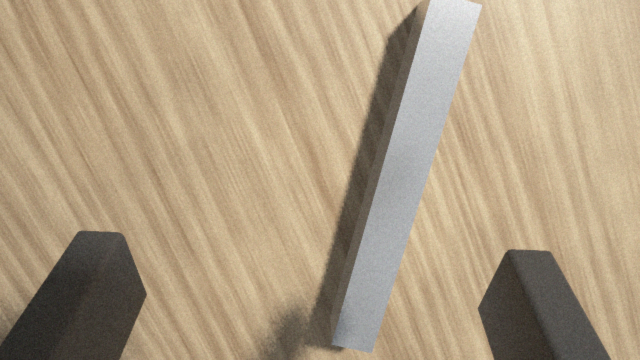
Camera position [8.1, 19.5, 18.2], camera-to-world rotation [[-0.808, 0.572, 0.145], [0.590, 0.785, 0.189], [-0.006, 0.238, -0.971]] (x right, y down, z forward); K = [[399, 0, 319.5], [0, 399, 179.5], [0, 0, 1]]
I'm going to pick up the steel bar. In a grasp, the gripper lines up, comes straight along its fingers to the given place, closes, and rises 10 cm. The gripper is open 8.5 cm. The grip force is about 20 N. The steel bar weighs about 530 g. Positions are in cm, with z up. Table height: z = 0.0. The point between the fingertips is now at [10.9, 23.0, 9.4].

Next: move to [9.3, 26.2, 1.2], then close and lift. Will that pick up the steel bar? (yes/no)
yes

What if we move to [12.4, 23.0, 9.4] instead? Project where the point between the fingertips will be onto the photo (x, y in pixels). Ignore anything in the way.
[264, 306]

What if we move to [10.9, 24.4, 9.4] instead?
[346, 314]

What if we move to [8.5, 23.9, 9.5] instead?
[419, 250]

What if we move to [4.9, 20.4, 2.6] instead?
[407, 49]
